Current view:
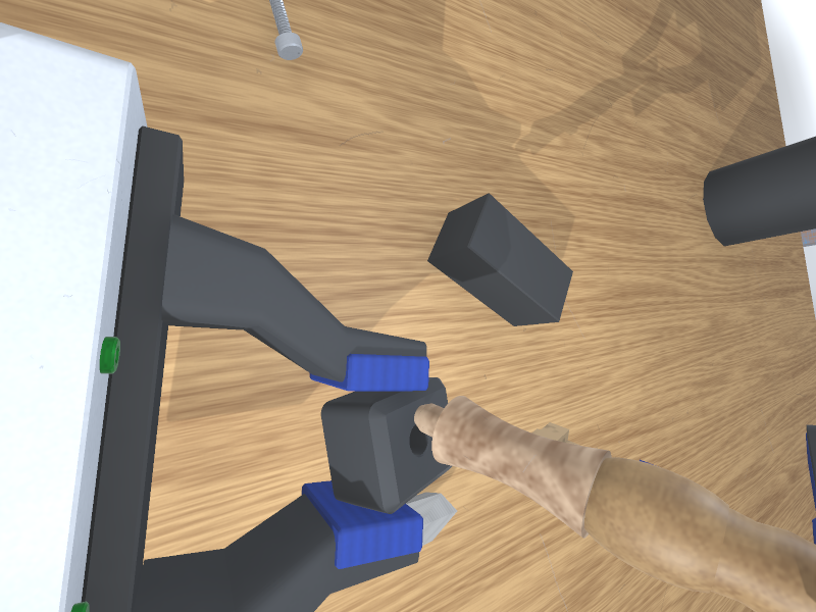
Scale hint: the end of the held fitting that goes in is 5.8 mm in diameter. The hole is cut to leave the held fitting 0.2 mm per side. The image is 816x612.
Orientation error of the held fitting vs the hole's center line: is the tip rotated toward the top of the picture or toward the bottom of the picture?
up

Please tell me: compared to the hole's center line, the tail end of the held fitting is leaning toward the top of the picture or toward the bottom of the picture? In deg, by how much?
17° down

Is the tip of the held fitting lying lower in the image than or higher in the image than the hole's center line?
higher

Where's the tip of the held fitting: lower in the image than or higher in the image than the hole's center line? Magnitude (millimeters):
5 mm higher

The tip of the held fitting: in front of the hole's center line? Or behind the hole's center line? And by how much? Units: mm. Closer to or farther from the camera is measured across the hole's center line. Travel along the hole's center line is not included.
2 mm in front
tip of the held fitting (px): (420, 414)
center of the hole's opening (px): (420, 439)
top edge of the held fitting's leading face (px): (423, 404)
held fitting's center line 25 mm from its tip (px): (542, 469)
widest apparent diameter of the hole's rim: 32 px
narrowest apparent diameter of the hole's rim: 19 px
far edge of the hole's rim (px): (429, 439)
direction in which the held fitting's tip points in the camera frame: [-0.76, -0.18, 0.63]
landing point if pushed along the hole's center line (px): (414, 414)
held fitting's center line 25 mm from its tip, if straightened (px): (544, 420)
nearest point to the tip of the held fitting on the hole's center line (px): (426, 440)
